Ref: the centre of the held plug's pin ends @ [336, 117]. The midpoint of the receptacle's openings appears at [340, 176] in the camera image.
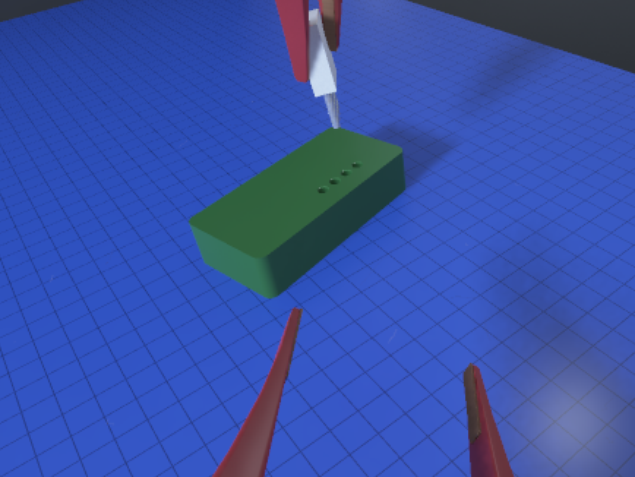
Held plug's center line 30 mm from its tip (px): [316, 50]
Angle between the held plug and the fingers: 18.5°
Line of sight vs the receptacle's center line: 57.4°
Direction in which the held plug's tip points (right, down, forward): [0.23, 0.83, 0.52]
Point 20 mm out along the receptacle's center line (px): [334, 138]
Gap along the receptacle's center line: 27 mm
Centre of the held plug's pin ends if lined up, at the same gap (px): [331, 123]
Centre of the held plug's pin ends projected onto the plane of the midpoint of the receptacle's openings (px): [345, 170]
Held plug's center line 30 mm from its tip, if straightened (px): [326, 51]
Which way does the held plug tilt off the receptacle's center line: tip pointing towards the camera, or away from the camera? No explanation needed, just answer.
Towards
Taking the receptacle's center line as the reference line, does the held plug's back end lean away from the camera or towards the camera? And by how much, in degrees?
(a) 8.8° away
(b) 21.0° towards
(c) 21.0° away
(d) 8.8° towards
a
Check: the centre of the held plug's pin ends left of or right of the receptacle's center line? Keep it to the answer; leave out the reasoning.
Right
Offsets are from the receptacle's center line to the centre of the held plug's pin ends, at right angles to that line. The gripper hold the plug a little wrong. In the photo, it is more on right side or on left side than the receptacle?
Right side
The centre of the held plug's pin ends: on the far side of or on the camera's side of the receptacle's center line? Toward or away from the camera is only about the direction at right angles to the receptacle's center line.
Far side
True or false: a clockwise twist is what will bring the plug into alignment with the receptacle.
True
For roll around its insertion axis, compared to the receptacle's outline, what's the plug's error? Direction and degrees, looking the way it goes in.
Counterclockwise 43.9°
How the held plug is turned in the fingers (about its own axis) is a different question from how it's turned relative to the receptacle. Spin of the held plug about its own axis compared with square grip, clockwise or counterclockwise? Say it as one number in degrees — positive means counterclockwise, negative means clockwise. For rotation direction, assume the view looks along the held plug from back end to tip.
+27.5
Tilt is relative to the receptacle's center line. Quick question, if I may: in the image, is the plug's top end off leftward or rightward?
It is off 7.4° leftward.
